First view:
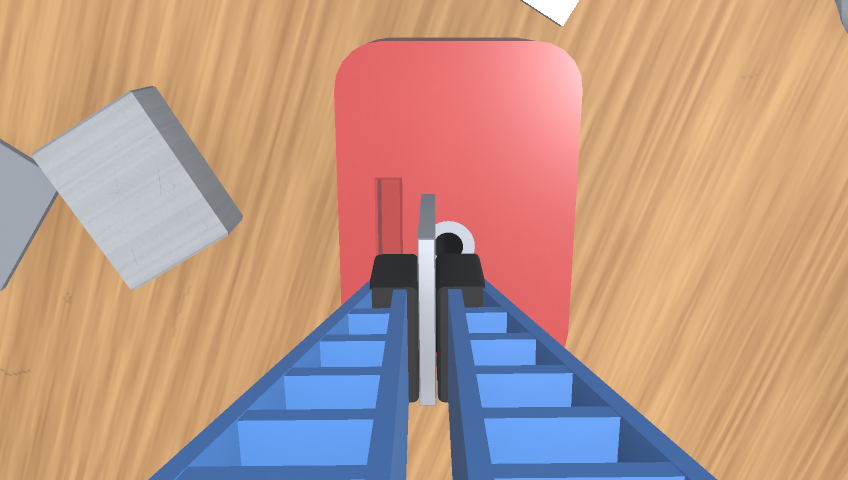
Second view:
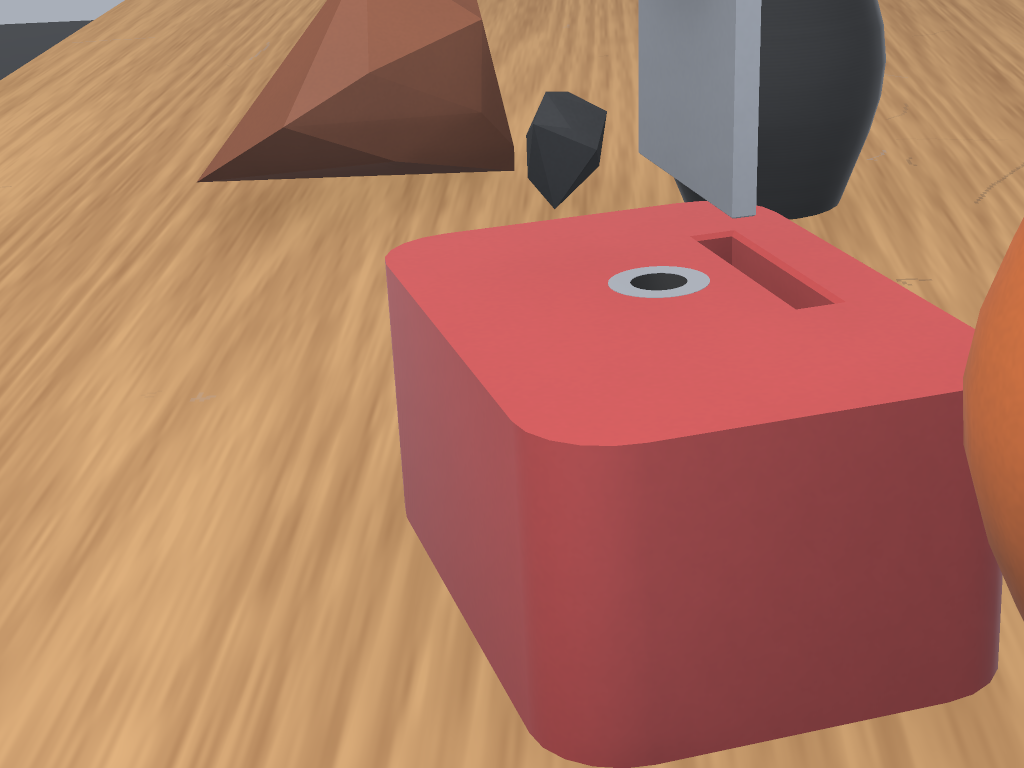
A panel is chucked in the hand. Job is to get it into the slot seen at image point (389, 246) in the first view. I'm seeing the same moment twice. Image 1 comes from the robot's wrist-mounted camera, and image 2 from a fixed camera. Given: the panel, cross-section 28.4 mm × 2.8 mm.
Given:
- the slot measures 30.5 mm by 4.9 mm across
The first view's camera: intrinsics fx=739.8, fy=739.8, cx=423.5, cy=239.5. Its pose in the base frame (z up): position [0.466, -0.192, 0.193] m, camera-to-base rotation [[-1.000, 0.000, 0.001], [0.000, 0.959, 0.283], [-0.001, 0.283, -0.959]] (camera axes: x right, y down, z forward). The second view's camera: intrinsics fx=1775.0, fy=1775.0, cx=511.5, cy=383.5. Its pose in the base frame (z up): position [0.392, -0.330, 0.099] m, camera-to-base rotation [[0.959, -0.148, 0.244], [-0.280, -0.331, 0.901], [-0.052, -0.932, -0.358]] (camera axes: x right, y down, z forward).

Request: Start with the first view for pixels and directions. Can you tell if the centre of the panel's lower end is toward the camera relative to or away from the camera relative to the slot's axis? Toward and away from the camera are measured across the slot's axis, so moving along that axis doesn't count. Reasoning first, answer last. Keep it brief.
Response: The first view: leading end at (428, 260), slot at (389, 246)
The second view: leading end at (693, 183), slot at (762, 267)
Let g be the gap along the axis, d the offset away from the first view's camera, and s the offset to the right in the first view
s ≈ 8.8 mm
In the first view it looks 1.6 mm out along the axis: 0.3 g + 0.95 d - 0.09 s = 1.6
In the second view it looks 9.7 mm out along the axis: 0.95 g + 0.28 d - 0.1 s = 9.7
Solving: g = 11.5 mm, d = -1.1 mm
Answer: Toward
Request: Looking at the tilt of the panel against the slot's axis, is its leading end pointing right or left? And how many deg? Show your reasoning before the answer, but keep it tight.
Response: Leading end at (428, 260)
30 mm back along its center line: (427, 309)
If it were straight, that would be at (429, 315)
The difference has a component of 2.8 px left
At about 5.88 px/mm, that's 2.8 / 5.88 = 0.5 mm
Its tail end leans asin(0.5 / 30) = 1° that way, so its leading end points right
Answer: Right, 1°
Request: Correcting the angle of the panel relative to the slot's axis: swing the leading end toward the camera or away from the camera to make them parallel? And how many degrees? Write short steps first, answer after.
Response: Leading end at (428, 260)
30 mm back along its center line: (427, 309)
If it were straight, that would be at (429, 315)
The difference has a component of 5.9 px toward the camera
At about 5.49 px/mm, that's 5.9 / 5.49 = 1.1 mm
Its tail end leans asin(1.1 / 30) = 2° that way, so its leading end points away from the camera
Answer: Toward, 2°
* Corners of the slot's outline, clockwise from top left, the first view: (377, 180), (399, 180), (400, 310), (379, 310)
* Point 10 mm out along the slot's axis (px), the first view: (387, 260)
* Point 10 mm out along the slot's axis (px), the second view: (762, 185)
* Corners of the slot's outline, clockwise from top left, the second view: (695, 236), (731, 231), (838, 301), (798, 307)
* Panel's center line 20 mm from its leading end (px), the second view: (695, 9)
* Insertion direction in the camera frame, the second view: [0.05, 0.93, 0.36]
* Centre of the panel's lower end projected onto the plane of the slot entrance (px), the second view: (695, 277)
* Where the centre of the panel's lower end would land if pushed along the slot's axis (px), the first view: (428, 244)
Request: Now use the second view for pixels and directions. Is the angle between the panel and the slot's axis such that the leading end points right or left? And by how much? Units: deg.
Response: Left, 2°
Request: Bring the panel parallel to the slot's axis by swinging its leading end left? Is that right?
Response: No
